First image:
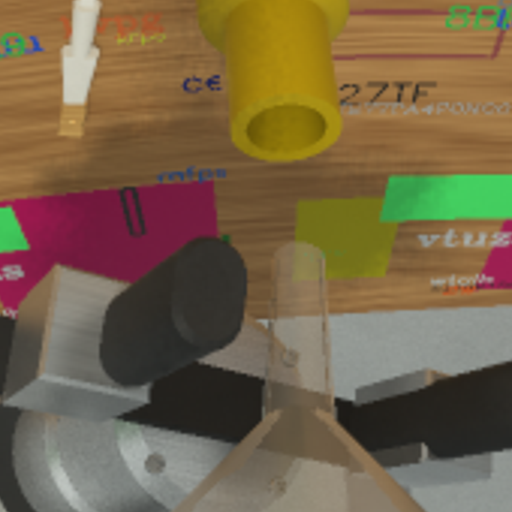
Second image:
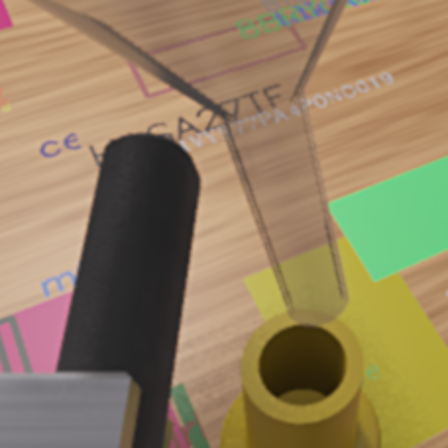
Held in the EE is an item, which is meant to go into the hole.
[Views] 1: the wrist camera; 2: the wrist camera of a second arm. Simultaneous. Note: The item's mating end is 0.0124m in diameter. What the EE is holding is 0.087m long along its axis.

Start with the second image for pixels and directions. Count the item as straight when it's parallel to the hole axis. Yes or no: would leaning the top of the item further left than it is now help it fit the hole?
no

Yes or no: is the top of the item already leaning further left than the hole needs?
yes

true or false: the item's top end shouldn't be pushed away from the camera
true

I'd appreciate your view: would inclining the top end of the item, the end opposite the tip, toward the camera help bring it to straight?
Yes

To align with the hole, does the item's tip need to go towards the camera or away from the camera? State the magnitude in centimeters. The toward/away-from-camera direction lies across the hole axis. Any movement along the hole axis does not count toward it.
0.41 cm away

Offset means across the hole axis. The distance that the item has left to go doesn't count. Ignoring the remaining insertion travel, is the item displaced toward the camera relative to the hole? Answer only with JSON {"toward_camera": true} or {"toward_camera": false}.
{"toward_camera": true}
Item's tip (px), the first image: [298, 260]
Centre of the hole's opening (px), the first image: [286, 129]
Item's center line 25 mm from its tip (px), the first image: [298, 357]
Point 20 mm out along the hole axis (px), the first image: [295, 209]
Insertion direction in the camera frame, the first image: [-0.09, -0.96, 0.26]
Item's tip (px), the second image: [318, 302]
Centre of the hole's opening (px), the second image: [302, 363]
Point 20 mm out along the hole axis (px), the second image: [304, 308]
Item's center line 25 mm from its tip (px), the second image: [283, 183]
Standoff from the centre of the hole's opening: 2.89 cm
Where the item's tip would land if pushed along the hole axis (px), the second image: [314, 384]
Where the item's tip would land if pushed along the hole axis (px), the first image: [286, 142]

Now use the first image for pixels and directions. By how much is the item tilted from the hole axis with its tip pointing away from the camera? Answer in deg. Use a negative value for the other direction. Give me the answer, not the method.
18

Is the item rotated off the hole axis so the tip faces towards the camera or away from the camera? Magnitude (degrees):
18 degrees away
